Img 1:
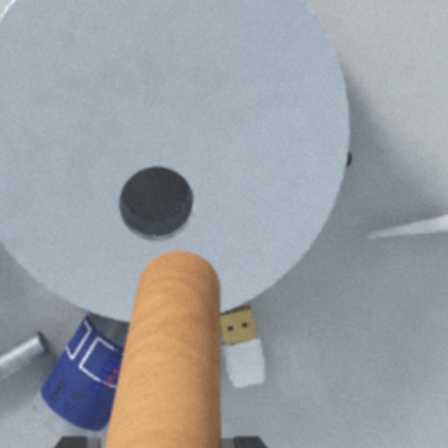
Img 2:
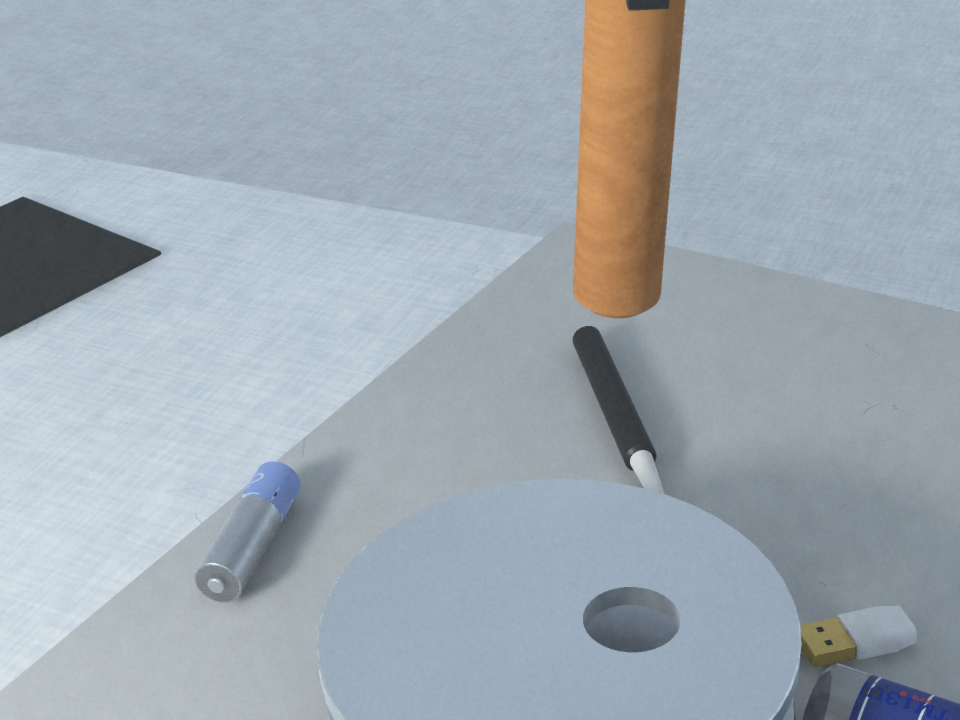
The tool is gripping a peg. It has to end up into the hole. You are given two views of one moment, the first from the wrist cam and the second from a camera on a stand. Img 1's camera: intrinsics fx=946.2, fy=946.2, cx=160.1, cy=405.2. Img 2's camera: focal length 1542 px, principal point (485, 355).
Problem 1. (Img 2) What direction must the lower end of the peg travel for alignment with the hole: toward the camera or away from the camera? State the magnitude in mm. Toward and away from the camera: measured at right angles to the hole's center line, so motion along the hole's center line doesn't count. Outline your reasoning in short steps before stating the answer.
Img 2: leading end at (616, 298), hole at (631, 618)
Img 1: leading end at (179, 286), hole at (156, 204)
Let g be the gap along the axis, d the offset away from img 2's camera, and s the offset to the right in img 2
s ≈ -3.2 mm
In img 2 it looks 65.3 mm out along the axis: 0.75 g + 0.66 d = 65.3
In img 1 it looks 3.4 mm across the axis (right is positive): 0.98 d - 0.18 s = 3.4
Solving: g = 84.5 mm, d = 2.9 mm
=> Toward, 2.9 mm

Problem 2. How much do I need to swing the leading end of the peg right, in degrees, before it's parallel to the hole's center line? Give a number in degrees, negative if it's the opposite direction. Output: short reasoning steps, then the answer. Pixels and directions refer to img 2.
Leading end at (616, 298)
50 mm back along its center line: (630, 78)
If it were straight, that would be at (614, 70)
The difference has a component of 15.4 px right
At about 5.31 px/mm, that's 15.4 / 5.31 = 2.9 mm
Its back end leans asin(2.9 / 50) = 3° that way, so its leading end points left
=> 3

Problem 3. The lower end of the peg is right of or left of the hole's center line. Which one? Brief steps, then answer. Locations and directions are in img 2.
Leading end at (616, 298), hole at (631, 618)
Gap along the axis ≈ 84.7 mm
Pushed straight in, it lands at (617, 610)
Its miss has a component of 13.5 px left
Scale that way ≈ 4.27 px/mm
Offset = 13.5 / 4.27 = 3.2 mm
=> Left

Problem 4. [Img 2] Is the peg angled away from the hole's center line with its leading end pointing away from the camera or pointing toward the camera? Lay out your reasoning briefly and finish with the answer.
If it were straight, the peg would be seen about 60° from end-on
It's seen about 56° from end-on
Its back end leans 60 - 56 = 4° toward the camera, so its leading end points away from the camera
=> Away
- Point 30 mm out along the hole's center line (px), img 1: (159, 231)
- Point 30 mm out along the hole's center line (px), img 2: (631, 517)
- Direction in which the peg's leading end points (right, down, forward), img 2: [0.00, 0.81, 0.59]
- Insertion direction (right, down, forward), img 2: [0.05, 0.85, 0.53]
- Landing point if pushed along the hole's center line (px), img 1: (167, 195)

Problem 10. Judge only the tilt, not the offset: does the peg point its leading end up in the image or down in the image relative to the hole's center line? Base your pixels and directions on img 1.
Up
